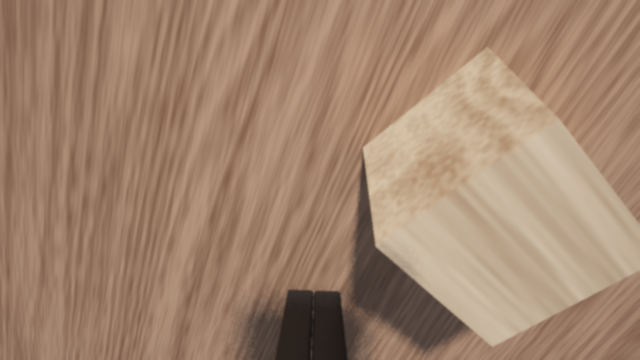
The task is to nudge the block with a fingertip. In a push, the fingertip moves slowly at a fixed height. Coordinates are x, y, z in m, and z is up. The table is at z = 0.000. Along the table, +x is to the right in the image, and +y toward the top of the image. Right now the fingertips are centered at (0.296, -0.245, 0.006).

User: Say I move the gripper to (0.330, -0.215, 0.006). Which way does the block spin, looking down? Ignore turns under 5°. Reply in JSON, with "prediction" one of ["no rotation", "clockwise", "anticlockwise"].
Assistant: {"prediction": "anticlockwise"}

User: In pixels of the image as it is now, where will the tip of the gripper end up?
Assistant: (468, 218)

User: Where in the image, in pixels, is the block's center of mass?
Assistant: (489, 193)

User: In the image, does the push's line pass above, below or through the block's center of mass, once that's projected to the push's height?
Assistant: Below it
